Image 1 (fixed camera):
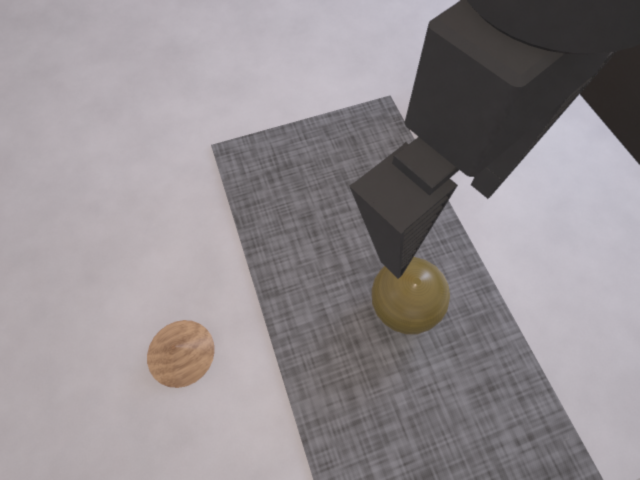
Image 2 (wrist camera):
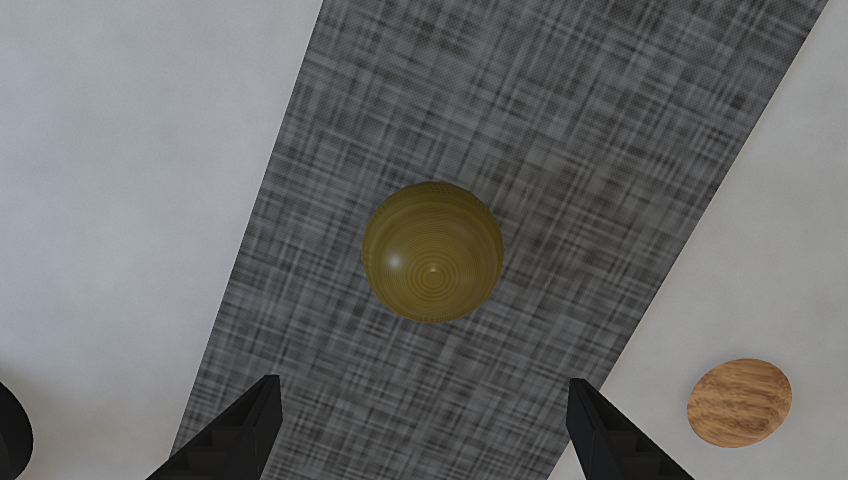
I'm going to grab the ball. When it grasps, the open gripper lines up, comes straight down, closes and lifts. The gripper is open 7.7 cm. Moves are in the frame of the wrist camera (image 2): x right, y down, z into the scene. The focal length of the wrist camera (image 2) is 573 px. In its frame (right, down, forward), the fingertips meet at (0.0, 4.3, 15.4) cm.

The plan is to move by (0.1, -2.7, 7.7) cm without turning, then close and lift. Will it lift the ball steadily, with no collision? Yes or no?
No

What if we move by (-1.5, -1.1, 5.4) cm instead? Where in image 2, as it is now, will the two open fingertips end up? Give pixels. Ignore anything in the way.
(277, 328) and (490, 330)

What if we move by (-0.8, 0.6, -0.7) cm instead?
(245, 429) and (544, 433)

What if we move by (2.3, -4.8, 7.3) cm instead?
(385, 226) and (579, 228)

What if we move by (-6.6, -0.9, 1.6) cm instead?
(73, 351) and (331, 354)
